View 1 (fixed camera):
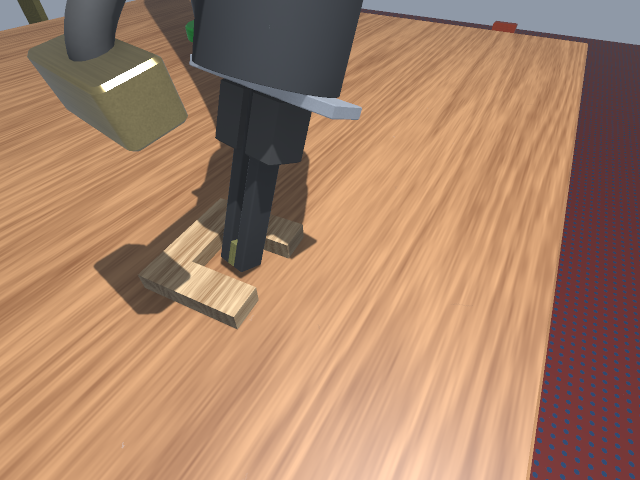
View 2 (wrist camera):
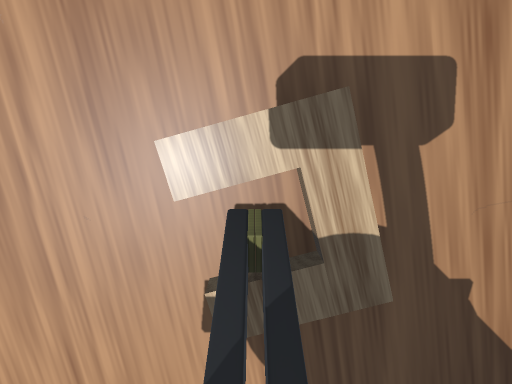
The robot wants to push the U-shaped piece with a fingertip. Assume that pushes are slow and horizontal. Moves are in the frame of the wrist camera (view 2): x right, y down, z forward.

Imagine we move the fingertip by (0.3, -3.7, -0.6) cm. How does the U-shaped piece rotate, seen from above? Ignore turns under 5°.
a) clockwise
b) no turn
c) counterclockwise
a
